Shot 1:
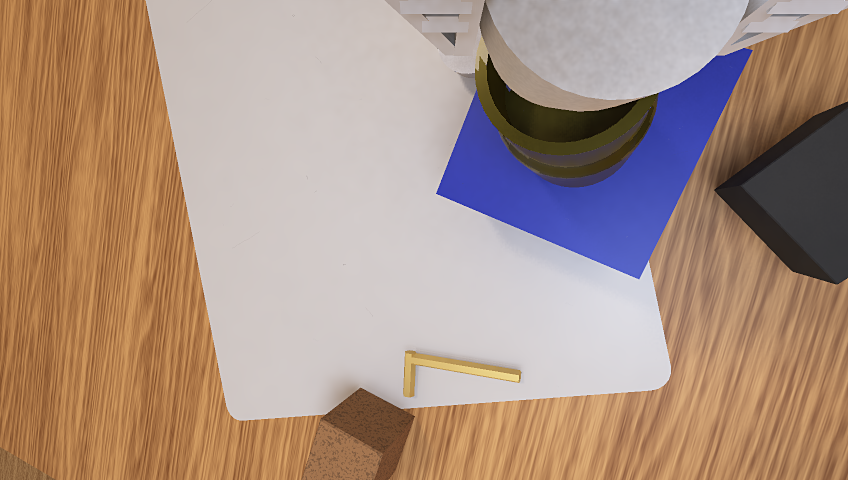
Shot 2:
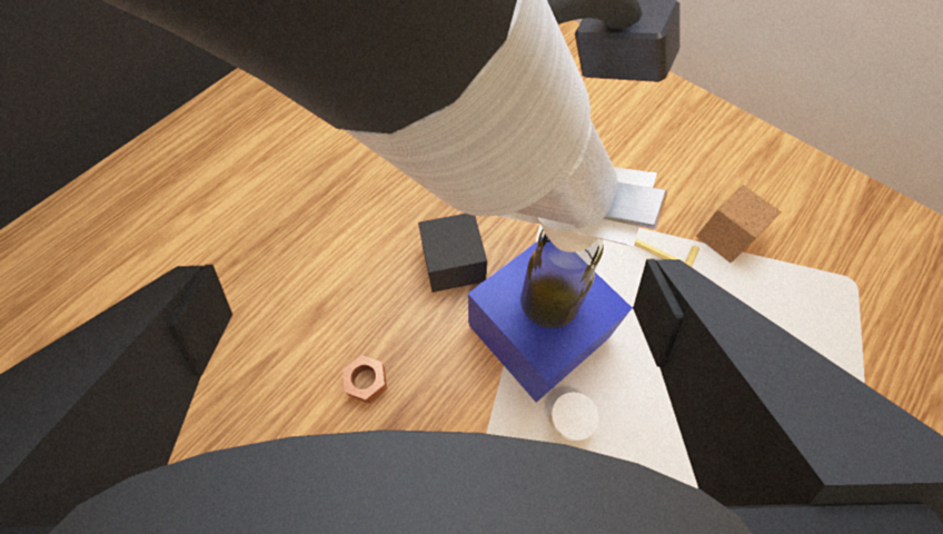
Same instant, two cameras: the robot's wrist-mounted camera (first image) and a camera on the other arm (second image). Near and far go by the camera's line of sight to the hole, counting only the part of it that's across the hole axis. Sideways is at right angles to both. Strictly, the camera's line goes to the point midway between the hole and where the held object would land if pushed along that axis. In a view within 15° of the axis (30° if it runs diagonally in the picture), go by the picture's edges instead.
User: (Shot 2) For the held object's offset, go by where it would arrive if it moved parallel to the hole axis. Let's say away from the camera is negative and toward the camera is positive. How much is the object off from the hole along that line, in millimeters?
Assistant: +1.0 mm
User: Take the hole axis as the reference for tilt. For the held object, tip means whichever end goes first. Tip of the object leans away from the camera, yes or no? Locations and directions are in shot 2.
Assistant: No
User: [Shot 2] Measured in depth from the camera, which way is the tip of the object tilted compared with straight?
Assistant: Toward the camera
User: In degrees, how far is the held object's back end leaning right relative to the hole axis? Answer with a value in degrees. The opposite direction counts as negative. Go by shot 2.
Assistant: -19
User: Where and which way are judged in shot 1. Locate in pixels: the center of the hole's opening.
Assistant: (565, 61)
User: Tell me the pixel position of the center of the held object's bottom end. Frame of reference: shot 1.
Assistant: (562, 30)
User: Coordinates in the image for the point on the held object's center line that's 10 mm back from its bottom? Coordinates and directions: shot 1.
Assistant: (581, 6)
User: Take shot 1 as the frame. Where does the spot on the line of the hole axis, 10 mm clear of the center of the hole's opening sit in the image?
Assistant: (563, 45)
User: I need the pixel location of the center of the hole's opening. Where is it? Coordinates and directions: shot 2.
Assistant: (570, 244)
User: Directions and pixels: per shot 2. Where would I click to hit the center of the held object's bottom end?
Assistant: (574, 232)
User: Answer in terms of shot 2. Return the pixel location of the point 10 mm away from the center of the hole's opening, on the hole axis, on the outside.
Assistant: (573, 235)
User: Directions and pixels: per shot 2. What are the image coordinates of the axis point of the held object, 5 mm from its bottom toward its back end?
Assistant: (573, 227)
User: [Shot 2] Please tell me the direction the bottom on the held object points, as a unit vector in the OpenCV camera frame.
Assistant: [0.29, 0.57, 0.77]
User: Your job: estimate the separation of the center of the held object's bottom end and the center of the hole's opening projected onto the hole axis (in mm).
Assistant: 14.8 mm
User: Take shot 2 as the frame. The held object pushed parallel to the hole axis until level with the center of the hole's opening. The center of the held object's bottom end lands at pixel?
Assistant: (570, 245)
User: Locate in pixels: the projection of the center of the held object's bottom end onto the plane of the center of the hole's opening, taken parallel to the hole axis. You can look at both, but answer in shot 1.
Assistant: (566, 56)
